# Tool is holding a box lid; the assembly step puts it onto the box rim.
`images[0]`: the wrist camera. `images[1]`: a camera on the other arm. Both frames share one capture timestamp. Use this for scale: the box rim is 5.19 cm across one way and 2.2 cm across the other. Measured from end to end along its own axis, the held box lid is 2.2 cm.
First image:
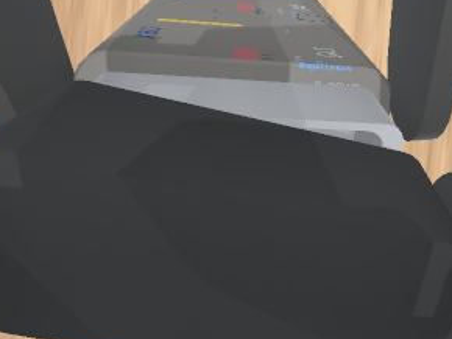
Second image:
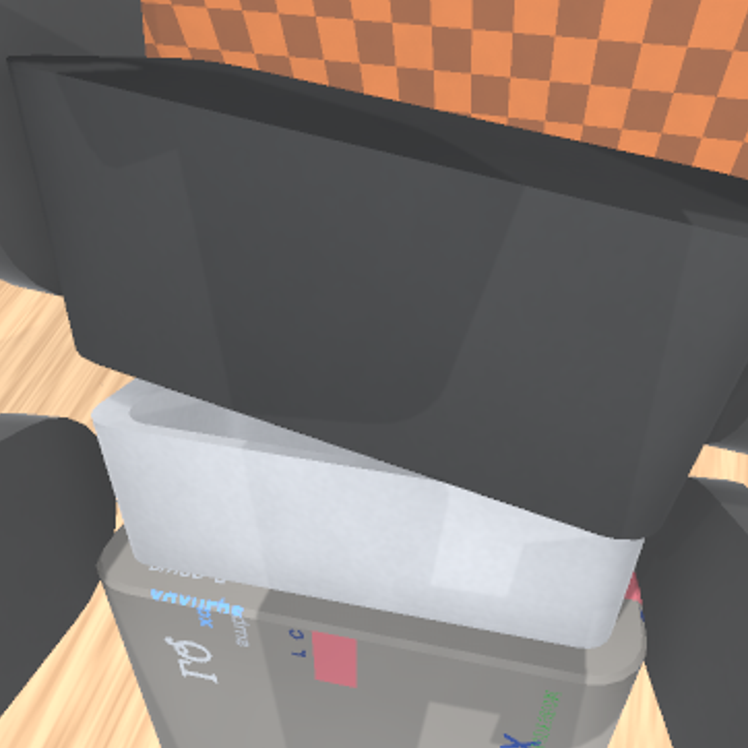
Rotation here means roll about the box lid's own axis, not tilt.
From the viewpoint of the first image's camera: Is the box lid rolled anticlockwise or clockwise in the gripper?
clockwise
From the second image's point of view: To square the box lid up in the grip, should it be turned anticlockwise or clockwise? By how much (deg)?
anticlockwise, 8°
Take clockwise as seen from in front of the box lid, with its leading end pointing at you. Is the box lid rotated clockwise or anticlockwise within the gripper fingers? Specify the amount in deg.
anticlockwise, 8°
